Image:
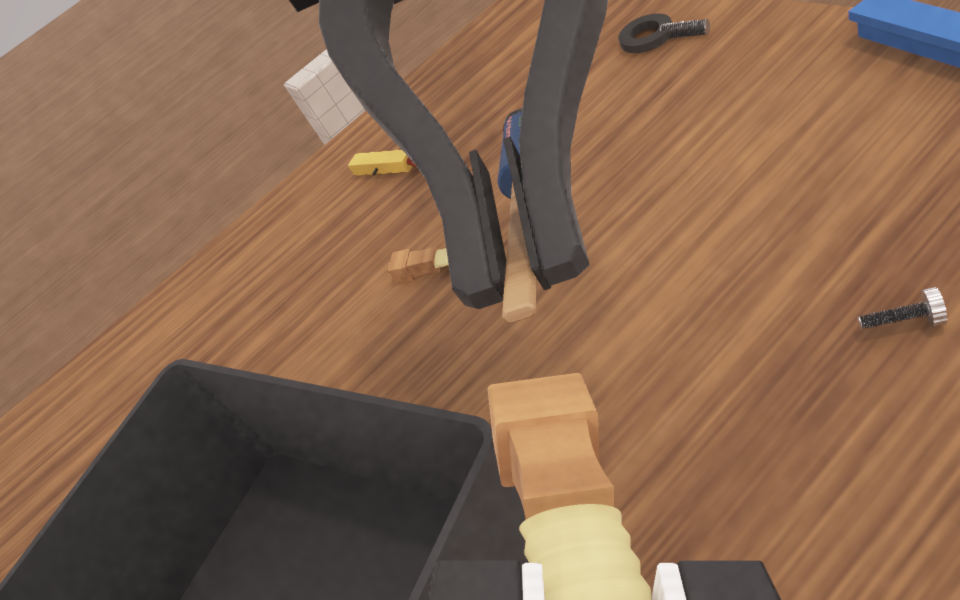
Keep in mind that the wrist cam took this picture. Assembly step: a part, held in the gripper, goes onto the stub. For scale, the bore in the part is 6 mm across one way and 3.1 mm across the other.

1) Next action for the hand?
Tilt the part's rear end 9° to the left and 3° away from the viewer, pivoting on its leading end. Roll it 17° anticlockwise, as seen from its rear end. Shift the part 2.8 mm to the left and 1.9 mm toward the viewer. Then push it straight on.
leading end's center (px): (536, 408)
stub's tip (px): (518, 314)
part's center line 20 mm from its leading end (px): (565, 504)
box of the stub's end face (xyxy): [504, 306, 533, 322]
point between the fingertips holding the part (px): (595, 595)
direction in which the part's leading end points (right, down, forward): [-0.10, -0.42, 0.90]
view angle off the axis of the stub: 29°
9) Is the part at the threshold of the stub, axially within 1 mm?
no
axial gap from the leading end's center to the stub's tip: 22.7 mm
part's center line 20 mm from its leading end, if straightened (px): (536, 513)
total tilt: 10°
